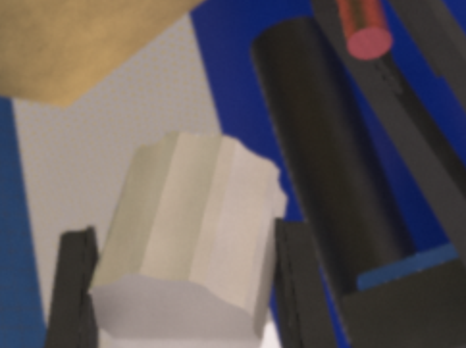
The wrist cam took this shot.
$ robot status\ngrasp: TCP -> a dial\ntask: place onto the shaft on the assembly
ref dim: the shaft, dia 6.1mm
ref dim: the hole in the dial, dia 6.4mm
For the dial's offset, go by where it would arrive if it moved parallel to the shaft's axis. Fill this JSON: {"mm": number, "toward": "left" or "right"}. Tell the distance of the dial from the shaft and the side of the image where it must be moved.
{"mm": 26, "toward": "right"}
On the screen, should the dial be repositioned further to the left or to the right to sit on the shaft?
It should be repositioned further to the right.
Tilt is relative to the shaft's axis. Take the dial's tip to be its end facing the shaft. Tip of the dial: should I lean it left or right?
Left.
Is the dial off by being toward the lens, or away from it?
Away from the lens, 17 mm.
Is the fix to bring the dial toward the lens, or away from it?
Toward the lens, 17 mm.
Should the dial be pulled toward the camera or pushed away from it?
pulled
